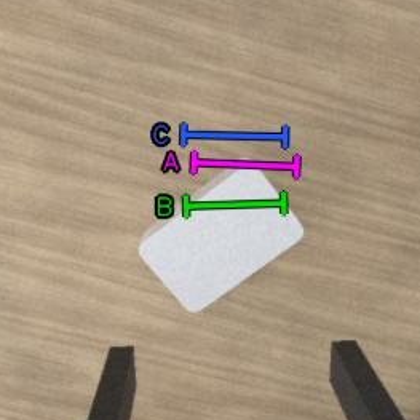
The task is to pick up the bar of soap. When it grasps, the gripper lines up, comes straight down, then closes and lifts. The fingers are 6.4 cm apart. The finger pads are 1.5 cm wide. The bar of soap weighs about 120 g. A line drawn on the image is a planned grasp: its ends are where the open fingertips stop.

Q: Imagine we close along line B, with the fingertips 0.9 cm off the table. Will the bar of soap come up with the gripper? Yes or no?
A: No
